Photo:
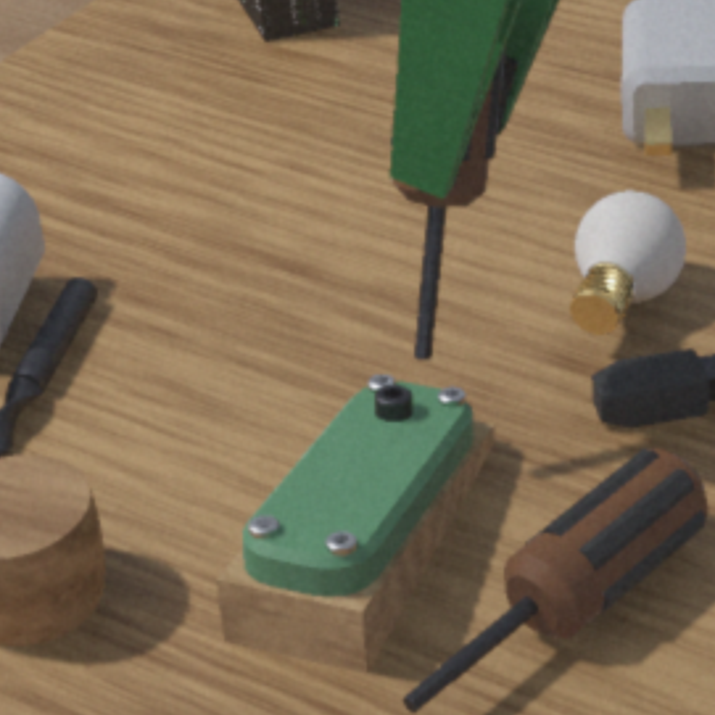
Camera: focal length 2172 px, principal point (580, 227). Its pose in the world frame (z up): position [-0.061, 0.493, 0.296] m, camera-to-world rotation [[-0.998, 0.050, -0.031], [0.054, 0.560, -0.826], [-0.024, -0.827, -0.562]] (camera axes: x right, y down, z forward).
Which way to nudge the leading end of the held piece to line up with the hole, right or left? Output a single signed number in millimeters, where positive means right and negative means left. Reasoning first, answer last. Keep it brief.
Leading end at (422, 358), hole at (393, 393)
Gap along the axis ≈ 8.5 mm
Pushed straight in, it lands at (422, 395)
Its miss has a component of 29.3 px right
Scale that way ≈ 4.92 px/mm
Offset = 29.3 / 4.92 = 6.0 mm
Final answer: -6.0
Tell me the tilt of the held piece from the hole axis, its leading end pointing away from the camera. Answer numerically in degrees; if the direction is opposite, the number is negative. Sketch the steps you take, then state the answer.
If it were straight, the held piece would be seen about 61° from end-on
It's seen about 76° from end-on
Its tail end leans 76 - 61 = 15° farther from the camera, so its leading end points closer to the camera
Final answer: -15
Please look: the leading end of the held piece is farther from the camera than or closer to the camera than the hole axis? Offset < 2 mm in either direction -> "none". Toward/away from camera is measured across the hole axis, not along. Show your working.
Leading end at (422, 358), hole at (393, 393)
Gap along the axis ≈ 8.5 mm
Pushed straight in, it lands at (422, 395)
Its miss has a component of 2.5 px closer to the camera
Scale that way ≈ 2.48 px/mm
Offset = 2.5 / 2.48 = 1.0 mm
Final answer: none
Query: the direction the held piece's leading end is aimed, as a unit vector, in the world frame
[0.15, 0.39, -0.91]
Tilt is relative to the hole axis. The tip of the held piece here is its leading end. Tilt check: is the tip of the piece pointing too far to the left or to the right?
left
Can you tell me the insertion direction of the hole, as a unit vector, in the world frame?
[0.05, 0.14, -0.99]
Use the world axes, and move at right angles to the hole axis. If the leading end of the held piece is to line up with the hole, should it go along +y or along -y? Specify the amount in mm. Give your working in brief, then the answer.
Move right ≈ -6.0 mm, along [-1.00, -0.02, -0.06]
Move farther from the camera ≈ 1.0 mm, along [0.03, -0.99, -0.14]
y: -6.0 × -0.02 + 1.0 × -0.99 = -0.9 mm
Final answer: -y, 0.9 mm
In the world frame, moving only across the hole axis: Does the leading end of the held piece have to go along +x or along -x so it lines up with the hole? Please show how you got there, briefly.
Move right ≈ -6.0 mm, along [-1.00, -0.02, -0.06]
Move farther from the camera ≈ 1.0 mm, along [0.03, -0.99, -0.14]
x: -6.0 × -1.0 + 1.0 × 0.03 = 6.0 mm
Final answer: +x
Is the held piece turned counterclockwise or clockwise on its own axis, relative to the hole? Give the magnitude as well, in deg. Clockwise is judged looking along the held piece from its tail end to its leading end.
Hard to tell from this view: somewhere between 45° clockwise and 19° counterclockwise. I'd look again from closer, or from another side.
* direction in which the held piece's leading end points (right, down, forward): [-0.11, 0.98, 0.18]
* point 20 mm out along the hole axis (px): (392, 306)
